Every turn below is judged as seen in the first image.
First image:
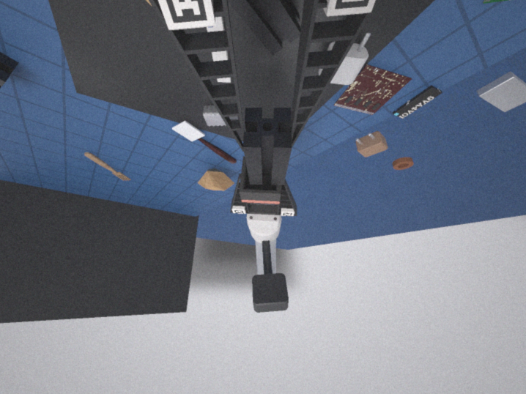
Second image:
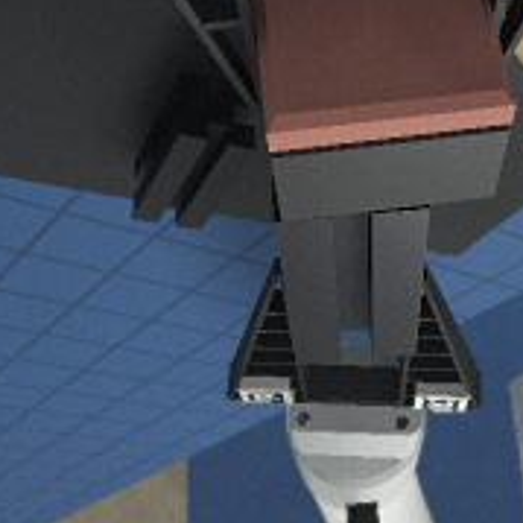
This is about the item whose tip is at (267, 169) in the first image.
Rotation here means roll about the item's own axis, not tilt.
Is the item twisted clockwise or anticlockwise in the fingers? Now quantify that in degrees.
8° clockwise
